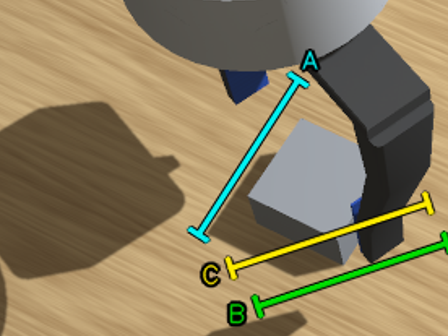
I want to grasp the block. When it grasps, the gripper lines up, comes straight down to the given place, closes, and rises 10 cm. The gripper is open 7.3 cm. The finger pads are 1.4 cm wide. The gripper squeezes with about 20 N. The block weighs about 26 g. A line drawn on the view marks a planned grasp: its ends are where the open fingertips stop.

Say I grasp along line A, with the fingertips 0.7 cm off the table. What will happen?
The fingers miss it, and close on air.
